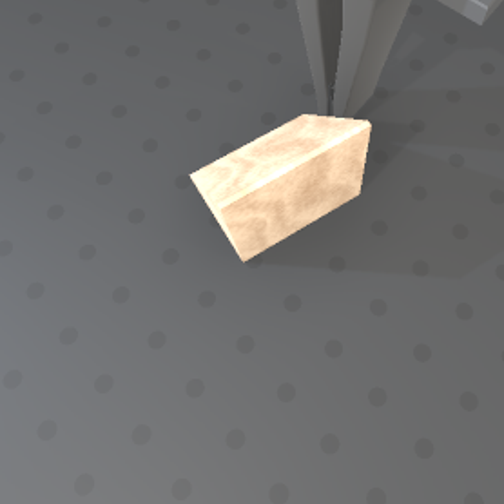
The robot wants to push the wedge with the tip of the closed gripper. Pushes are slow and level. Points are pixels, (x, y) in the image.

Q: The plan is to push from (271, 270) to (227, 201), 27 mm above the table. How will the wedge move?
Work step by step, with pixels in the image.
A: In the image, it goes mostly up.
The center of mass is at (280, 178). Projected to the push's height, it's at (278, 165).
The push's line passes left of the center of mass.
Pushing up, left of the center of mass, turns it clockwise.
Answer: It slides, and turns clockwise by about 35° (seen from above).
